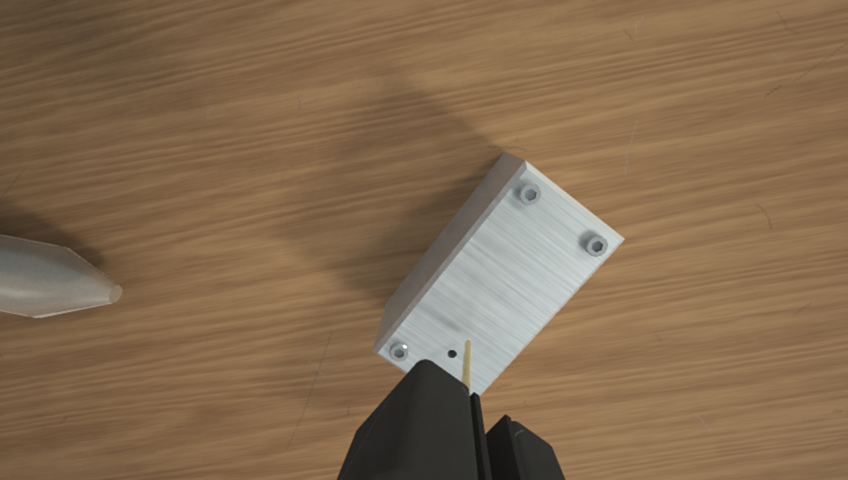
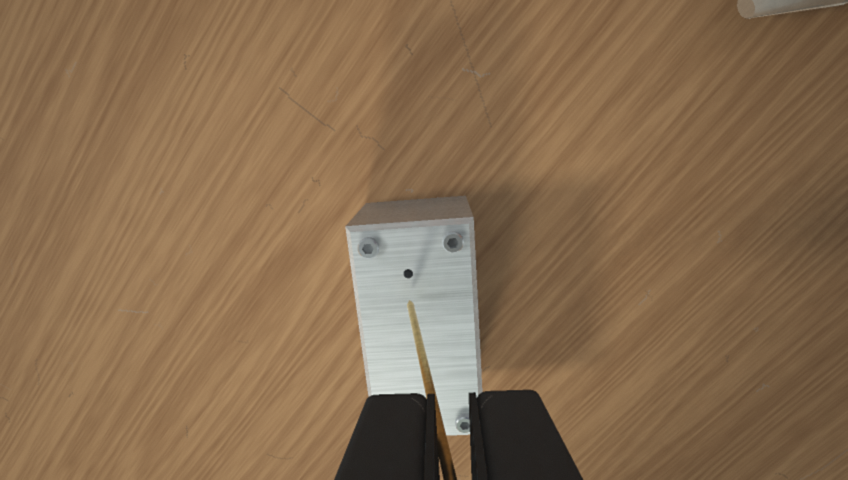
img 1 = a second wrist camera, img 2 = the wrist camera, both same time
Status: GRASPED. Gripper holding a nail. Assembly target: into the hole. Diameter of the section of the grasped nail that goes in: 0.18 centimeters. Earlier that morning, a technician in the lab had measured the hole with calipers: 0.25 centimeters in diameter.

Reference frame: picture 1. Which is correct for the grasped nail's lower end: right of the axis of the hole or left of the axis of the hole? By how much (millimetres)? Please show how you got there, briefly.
Tip at (468, 339), hole at (452, 354)
Gap along the axis ≈ 1.5 mm
Pushed straight in, it lands at (468, 336)
Its miss has a component of 17.5 px right
Scale that way ≈ 3.78 px/mm
Offset = 17.5 / 3.78 = 4.6 mm
=> right, 4.6 mm
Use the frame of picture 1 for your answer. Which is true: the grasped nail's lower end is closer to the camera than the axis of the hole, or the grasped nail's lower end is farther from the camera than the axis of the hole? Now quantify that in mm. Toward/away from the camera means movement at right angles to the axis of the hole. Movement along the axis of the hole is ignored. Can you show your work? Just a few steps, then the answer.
Picture 1: tip at (468, 339), hole at (452, 354)
Picture 2: tip at (409, 300), hole at (408, 273)
Let g be the gap along the axis, d the offset away from picture 1's camera, and s the offset to the right in picture 1
s ≈ 4.6 mm
In picture 1 it looks -3.4 mm out along the axis: 0.52 g + 0.86 d - 0.03 s = -3.4
In picture 2 it looks 6.5 mm out along the axis: 0.36 g - 0.49 d + 0.8 s = 6.5
Solving: g = 1.5 mm, d = -4.7 mm
=> closer, 4.7 mm
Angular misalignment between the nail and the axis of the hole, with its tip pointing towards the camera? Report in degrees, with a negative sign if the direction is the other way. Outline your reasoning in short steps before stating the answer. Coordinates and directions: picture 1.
If it were straight, the nail would be seen about 29° from end-on
It's seen about 21° from end-on
Its back end leans 29 - 21 = 8° closer to the camera, so its tip points farther from the camera
=> -8
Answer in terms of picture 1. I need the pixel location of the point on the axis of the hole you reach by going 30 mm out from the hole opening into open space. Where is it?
(456, 434)
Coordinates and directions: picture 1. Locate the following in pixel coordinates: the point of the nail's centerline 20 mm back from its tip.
(466, 373)
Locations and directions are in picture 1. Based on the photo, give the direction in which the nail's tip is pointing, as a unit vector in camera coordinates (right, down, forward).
[0.13, -0.13, 0.98]
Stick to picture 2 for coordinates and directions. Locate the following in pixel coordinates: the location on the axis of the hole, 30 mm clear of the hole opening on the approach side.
(397, 330)
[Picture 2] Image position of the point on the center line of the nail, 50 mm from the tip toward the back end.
(445, 458)
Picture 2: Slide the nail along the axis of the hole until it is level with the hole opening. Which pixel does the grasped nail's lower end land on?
(409, 297)
